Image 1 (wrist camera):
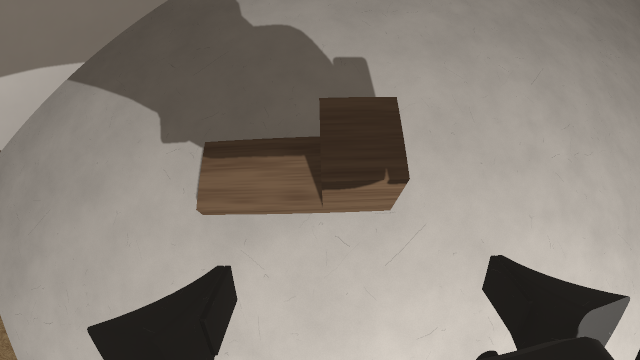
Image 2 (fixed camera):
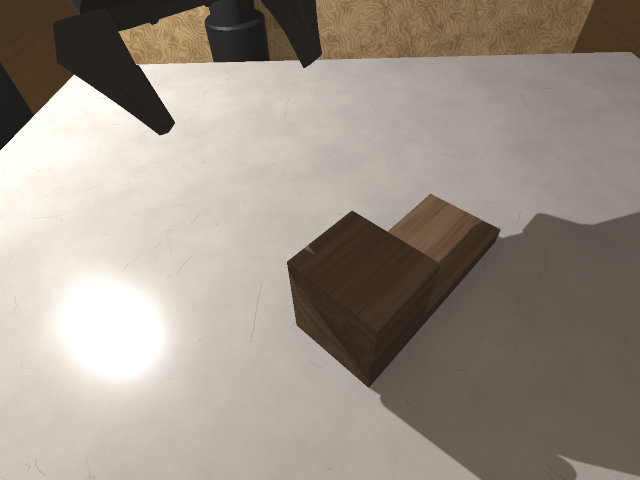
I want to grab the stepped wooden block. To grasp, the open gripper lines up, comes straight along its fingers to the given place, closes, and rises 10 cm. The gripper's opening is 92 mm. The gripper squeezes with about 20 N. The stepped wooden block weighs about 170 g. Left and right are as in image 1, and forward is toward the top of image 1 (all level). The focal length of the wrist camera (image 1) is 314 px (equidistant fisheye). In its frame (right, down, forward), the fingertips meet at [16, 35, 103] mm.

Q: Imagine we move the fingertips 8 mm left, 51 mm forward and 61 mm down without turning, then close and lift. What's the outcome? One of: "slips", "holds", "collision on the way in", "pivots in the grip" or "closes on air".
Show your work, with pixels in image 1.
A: Open fingertips: [257, 199] and [415, 196]
Their height above the table: 63 mm
Way in: clear.
Between the pads: nothing. They close 6 mm short of it.
Answer: closes on air
